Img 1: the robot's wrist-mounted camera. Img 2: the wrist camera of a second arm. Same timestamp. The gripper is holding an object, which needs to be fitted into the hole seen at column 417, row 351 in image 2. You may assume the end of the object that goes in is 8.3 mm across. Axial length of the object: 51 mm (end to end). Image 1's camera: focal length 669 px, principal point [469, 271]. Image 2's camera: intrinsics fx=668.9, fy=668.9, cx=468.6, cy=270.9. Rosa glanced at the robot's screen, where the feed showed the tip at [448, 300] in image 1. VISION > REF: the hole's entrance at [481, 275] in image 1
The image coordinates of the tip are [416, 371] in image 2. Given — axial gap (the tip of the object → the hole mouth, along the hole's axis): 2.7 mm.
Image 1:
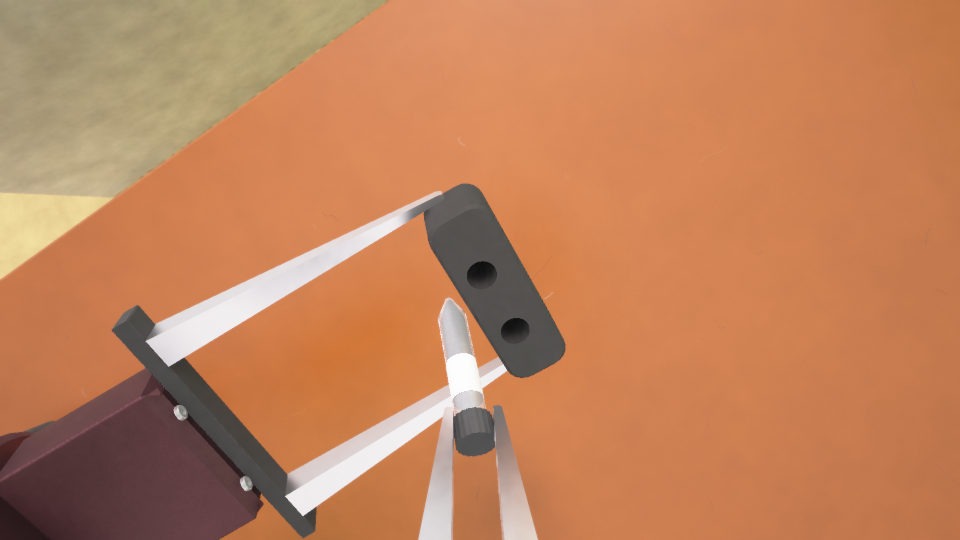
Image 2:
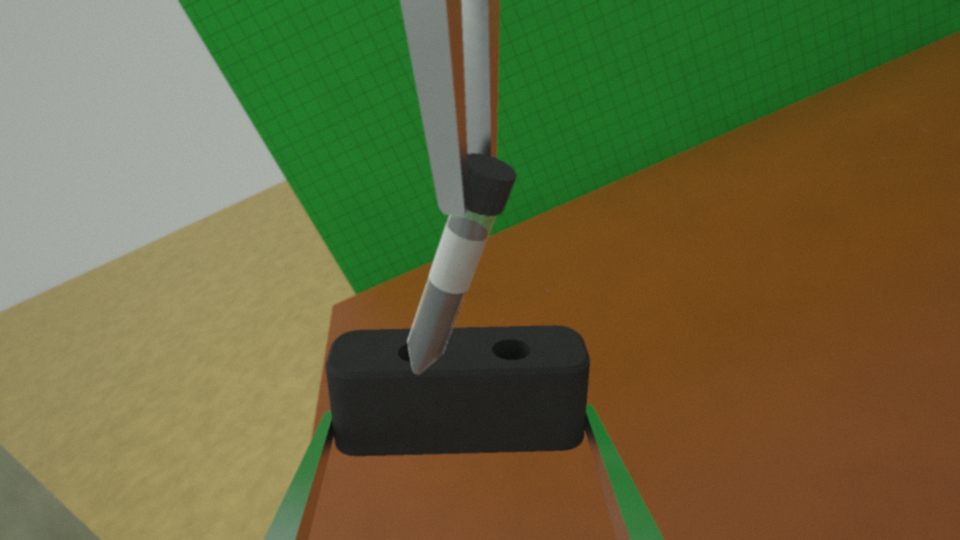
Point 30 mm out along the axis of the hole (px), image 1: [498, 320]
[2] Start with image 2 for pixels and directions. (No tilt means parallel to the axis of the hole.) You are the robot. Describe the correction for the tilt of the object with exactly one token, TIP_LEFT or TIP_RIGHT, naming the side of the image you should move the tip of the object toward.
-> TIP_RIGHT
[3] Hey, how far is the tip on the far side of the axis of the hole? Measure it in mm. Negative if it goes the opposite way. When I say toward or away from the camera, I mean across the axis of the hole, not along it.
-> -12.2
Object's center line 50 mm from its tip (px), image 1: [476, 442]
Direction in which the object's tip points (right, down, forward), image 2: [-0.30, 0.80, 0.51]
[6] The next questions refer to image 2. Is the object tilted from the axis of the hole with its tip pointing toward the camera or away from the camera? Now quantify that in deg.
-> Away, 9 degrees
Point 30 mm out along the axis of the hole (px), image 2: [411, 234]
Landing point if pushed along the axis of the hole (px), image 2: [417, 381]
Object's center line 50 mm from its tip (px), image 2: [488, 169]
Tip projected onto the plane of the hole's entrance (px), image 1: [447, 296]
